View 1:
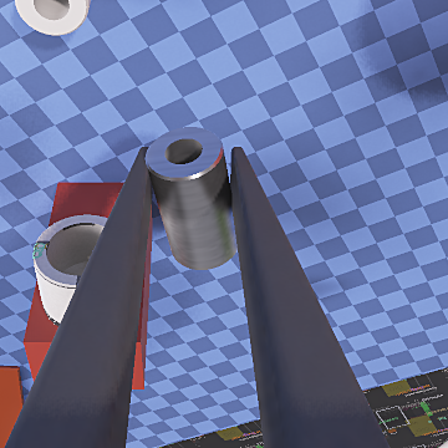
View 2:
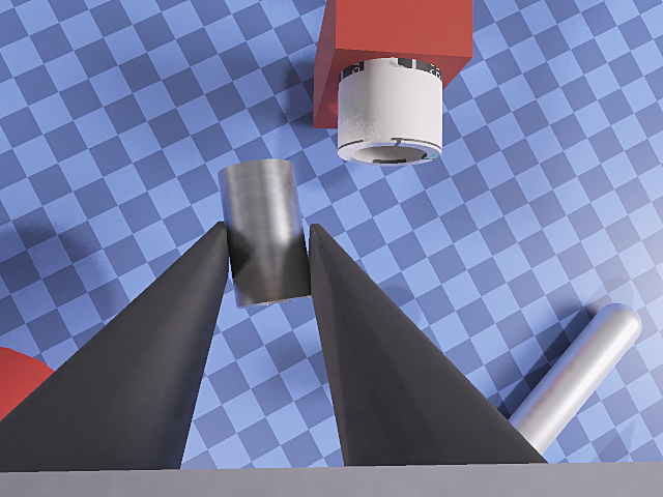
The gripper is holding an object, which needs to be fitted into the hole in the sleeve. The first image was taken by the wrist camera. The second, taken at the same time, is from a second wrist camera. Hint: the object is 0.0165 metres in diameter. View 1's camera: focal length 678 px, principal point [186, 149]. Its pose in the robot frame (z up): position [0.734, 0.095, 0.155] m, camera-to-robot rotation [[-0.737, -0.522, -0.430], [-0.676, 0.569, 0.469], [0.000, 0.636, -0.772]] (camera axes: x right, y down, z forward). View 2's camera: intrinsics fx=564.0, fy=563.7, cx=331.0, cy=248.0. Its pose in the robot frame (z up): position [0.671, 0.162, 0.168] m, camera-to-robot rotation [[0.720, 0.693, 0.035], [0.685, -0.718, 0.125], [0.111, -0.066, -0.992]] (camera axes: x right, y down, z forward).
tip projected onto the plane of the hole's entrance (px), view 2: [256, 146]
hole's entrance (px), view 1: [81, 248]
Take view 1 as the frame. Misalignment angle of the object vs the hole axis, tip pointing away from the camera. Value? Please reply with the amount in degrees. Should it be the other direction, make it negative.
1
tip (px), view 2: [255, 170]
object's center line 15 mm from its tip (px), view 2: [266, 238]
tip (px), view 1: [205, 242]
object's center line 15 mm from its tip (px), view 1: [194, 198]
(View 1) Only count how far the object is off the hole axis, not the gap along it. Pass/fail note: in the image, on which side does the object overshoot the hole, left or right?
Right
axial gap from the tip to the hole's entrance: 5 mm
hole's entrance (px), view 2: [389, 155]
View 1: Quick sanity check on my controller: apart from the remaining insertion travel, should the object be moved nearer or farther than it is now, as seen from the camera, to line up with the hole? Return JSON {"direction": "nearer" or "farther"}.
{"direction": "farther"}
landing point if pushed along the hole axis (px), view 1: [204, 256]
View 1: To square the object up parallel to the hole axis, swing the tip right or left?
left
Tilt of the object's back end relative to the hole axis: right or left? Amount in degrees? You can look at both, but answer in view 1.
10 degrees left
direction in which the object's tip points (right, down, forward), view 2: [-0.16, -0.98, 0.08]
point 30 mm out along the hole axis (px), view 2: [387, 287]
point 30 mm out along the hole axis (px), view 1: [67, 153]
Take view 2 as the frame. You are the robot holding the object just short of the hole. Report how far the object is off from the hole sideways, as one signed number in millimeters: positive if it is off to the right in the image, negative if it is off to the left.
-29 mm
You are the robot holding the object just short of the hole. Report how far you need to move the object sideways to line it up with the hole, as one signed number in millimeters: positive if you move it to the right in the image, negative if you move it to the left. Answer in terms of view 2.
+29 mm
